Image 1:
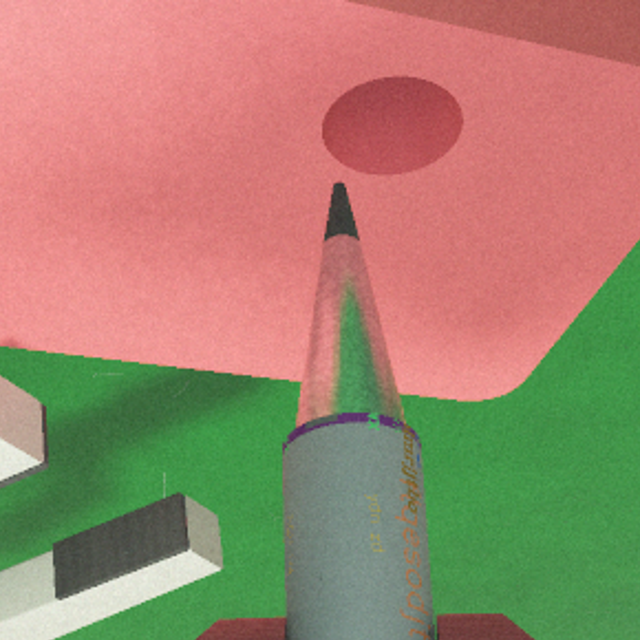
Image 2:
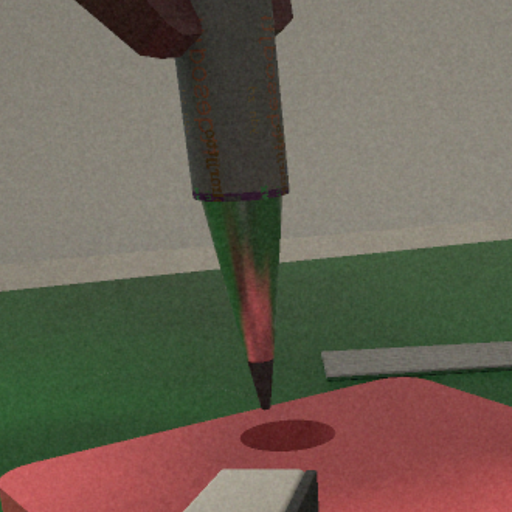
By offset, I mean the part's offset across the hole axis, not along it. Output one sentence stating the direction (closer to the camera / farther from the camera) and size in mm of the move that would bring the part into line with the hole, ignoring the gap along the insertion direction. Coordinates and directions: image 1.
Move it 0.8 mm closer to the camera.
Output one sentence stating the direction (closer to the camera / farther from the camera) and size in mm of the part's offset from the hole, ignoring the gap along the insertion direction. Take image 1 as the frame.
The part is 0.8 mm farther from the camera.
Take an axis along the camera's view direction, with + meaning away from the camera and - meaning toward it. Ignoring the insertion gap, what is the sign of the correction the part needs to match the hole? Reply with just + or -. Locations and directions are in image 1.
-
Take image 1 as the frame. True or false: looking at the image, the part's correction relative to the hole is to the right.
True
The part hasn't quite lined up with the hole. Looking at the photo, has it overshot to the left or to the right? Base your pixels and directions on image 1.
It has overshot to the left.
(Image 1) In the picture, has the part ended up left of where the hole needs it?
Yes
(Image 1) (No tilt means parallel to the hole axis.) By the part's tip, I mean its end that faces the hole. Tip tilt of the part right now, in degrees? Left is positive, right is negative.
-3°
